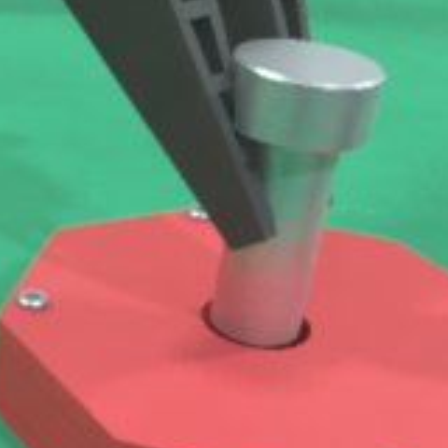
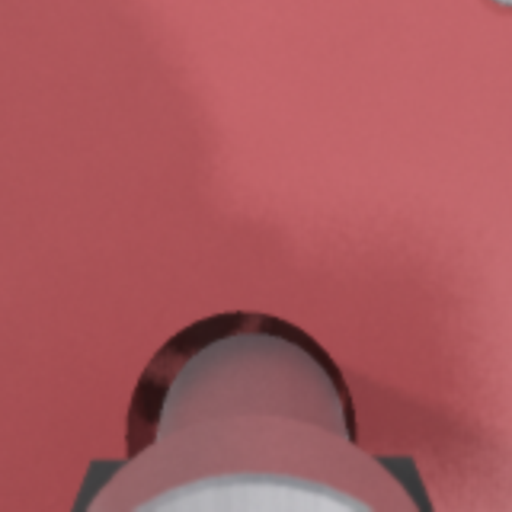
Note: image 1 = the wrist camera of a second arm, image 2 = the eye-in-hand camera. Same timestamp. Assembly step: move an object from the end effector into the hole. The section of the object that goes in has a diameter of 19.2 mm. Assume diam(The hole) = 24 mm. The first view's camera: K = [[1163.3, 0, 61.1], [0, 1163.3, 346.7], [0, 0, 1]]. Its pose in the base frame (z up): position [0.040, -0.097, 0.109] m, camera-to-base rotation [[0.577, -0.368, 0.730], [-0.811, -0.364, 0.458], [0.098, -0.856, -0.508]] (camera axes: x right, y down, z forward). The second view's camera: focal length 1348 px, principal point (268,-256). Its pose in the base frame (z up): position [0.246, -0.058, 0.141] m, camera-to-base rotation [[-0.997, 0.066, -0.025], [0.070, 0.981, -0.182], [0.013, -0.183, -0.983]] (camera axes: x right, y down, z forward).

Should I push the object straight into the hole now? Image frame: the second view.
Yes. It's lined up and straight, so push it straight in.
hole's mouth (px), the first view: (255,321)
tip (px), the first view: (254,322)
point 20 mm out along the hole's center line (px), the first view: (273,237)
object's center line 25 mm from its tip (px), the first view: (276,216)
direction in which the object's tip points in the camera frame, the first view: [-0.10, 0.86, 0.51]
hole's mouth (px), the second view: (241,433)
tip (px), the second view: (252,432)
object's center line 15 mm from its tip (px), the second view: (252,483)
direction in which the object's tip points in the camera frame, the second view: [-0.01, 0.18, 0.98]
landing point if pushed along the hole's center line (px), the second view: (252,431)
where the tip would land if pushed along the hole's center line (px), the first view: (253,323)
